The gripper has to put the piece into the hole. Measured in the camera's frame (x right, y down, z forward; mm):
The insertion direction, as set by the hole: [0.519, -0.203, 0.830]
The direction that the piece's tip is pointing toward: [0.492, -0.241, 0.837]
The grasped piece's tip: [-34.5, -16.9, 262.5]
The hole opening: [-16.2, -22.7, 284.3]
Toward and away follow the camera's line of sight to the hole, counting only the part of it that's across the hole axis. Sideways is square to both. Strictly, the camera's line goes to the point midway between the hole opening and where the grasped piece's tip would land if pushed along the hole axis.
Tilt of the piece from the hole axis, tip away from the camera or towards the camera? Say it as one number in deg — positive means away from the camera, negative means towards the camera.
1

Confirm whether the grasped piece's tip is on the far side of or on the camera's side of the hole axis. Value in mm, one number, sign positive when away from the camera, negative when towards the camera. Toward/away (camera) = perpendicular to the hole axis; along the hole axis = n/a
3.9

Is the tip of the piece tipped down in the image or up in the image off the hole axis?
up
